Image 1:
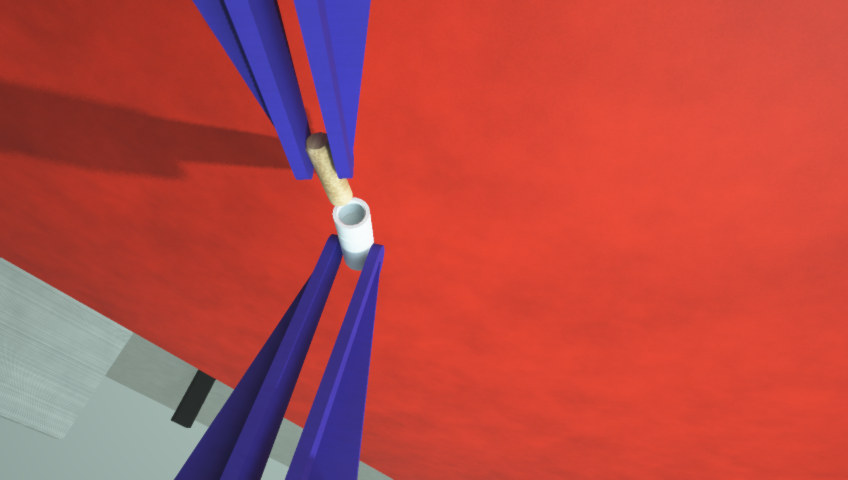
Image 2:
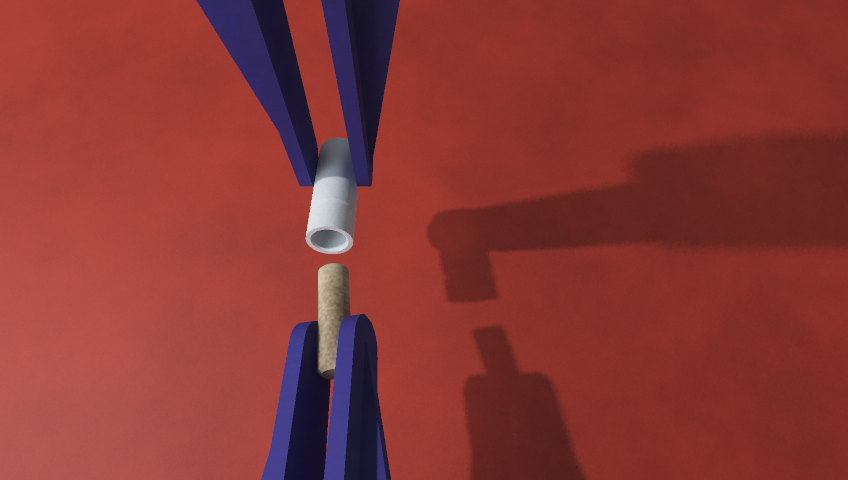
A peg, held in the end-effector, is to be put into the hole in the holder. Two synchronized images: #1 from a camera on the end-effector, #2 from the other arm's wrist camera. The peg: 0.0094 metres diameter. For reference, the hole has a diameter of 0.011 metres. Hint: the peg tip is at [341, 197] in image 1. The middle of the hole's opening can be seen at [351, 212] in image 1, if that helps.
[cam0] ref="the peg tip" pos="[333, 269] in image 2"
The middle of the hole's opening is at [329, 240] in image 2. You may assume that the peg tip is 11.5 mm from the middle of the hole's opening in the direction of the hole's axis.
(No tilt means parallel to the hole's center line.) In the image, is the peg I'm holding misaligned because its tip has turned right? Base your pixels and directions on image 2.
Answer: No
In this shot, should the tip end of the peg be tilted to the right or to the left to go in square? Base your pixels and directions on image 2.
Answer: It should be tilted to the right.
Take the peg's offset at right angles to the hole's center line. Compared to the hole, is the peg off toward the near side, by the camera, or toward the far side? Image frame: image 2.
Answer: Toward the near side, 1.3 mm.
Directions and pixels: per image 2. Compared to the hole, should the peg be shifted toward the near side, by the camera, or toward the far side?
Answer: Toward the far side, 1.3 mm.
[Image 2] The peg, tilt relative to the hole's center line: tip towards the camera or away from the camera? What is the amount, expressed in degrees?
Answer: 3.0° away
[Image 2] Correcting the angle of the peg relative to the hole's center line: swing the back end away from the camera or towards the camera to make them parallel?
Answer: Away
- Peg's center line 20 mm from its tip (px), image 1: [328, 166]
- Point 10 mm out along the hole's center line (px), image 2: [326, 266]
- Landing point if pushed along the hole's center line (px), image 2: [337, 239]
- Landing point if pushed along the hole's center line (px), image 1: [344, 213]
